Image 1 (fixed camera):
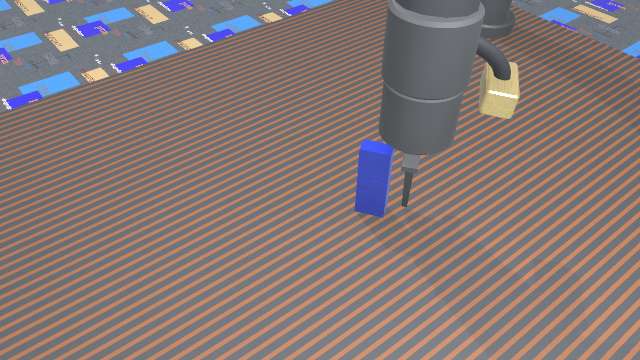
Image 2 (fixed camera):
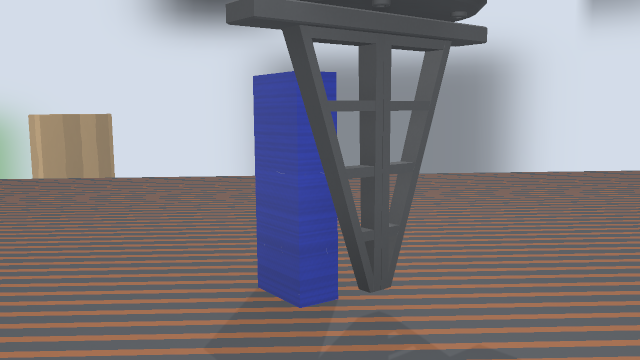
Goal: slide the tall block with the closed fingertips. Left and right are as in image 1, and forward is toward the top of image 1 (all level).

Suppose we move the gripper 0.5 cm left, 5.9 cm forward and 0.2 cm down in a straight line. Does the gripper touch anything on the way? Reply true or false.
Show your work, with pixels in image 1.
Path of the gripper's tip: (404, 203) to (394, 167)
Height above the table: 0.8 cm to 0.6 cm
Nothing is in the way.
Answer: false
